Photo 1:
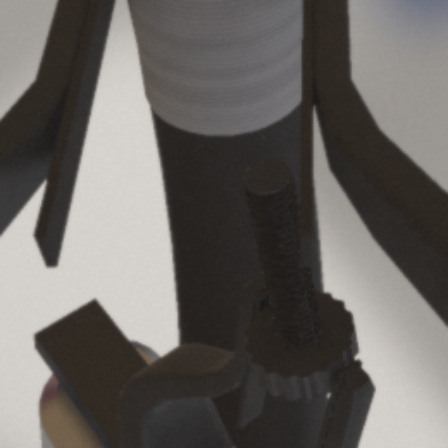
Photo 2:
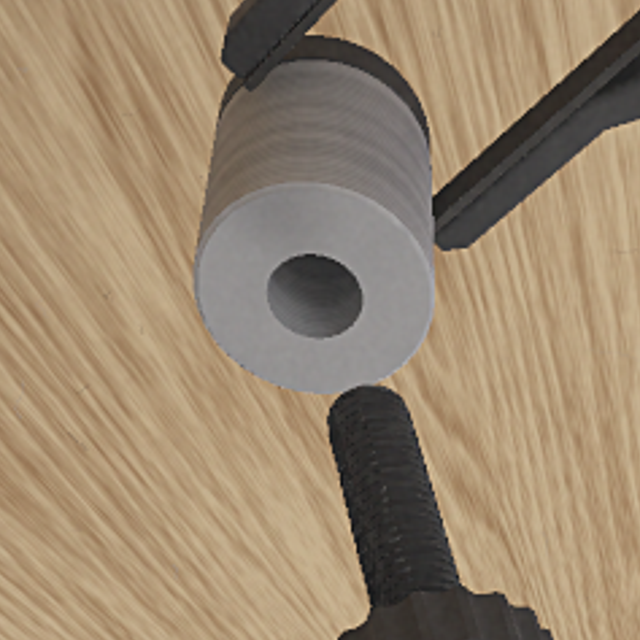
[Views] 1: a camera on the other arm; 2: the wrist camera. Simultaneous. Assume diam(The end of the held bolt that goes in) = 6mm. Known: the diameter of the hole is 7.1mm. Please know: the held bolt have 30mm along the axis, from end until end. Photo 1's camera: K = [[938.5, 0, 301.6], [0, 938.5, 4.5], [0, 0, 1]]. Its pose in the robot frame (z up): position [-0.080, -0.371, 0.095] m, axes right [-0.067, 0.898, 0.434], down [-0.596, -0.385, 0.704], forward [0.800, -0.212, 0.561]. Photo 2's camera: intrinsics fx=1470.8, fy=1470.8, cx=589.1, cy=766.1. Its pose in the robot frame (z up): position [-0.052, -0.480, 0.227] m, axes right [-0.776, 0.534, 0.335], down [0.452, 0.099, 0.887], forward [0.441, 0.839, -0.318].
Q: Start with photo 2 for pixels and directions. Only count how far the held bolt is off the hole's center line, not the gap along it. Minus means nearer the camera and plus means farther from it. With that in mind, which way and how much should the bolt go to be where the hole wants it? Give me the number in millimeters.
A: -0.9 mm
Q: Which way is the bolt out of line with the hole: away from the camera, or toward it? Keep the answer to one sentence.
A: It is out of line away from the camera.
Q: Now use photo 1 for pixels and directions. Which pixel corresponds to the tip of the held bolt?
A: (267,174)
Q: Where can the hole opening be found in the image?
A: (227,79)
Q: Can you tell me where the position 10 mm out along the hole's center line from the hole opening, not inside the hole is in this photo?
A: (233,145)
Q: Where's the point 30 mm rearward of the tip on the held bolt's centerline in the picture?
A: (304,353)
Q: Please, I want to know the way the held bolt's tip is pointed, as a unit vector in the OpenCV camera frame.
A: [-0.14, -0.86, -0.49]
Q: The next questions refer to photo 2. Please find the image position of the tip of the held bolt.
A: (367,418)
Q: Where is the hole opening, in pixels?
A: (315,297)
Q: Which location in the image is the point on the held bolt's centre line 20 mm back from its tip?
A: (420,611)
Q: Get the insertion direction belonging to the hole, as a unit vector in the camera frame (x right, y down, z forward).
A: [-0.08, -0.76, 0.64]
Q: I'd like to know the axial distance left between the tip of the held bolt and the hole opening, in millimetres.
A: 12.9 mm
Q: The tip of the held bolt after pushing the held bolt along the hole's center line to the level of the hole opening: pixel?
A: (370,313)
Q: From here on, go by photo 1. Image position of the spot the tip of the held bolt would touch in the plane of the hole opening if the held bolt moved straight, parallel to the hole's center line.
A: (262,90)
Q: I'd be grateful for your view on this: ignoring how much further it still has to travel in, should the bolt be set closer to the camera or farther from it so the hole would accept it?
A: farther
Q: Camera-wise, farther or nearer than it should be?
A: Nearer
